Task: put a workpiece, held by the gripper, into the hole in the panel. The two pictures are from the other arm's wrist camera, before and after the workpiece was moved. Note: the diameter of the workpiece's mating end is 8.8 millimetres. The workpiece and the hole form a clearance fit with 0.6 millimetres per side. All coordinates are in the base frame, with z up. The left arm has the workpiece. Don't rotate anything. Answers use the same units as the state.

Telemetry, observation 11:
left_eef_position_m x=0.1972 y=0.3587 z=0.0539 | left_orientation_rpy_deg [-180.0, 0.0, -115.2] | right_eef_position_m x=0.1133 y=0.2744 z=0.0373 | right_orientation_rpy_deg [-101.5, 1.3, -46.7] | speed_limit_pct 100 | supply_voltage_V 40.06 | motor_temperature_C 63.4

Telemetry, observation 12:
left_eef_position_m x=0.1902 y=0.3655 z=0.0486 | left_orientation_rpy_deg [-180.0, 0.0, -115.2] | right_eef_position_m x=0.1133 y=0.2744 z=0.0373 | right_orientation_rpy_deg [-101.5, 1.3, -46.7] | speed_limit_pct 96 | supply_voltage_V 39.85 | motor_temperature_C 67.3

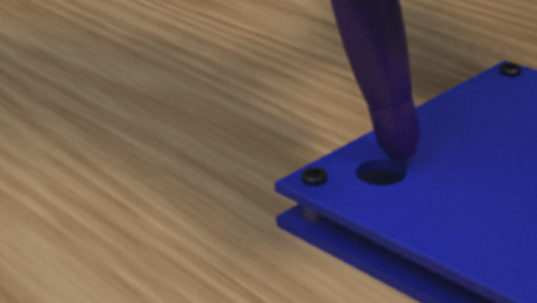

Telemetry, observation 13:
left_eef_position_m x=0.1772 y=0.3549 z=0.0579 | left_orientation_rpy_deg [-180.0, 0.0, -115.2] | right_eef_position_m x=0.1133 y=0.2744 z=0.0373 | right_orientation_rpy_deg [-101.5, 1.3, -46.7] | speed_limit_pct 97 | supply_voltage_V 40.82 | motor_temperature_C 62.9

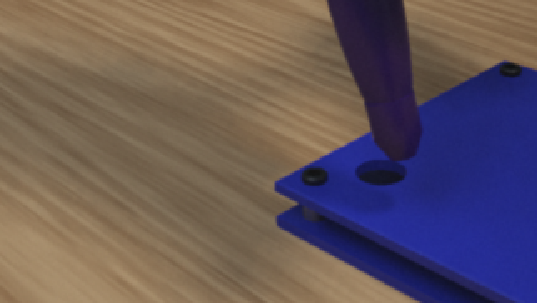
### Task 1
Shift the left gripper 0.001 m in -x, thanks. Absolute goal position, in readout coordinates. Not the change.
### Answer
x=0.1762 y=0.3549 z=0.0579

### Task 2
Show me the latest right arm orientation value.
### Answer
[-101.5, 1.3, -46.7]

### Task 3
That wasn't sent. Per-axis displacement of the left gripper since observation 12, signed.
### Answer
x=-0.0130 y=-0.0106 z=0.0093

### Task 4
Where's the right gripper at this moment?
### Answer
x=0.1133 y=0.2744 z=0.0373
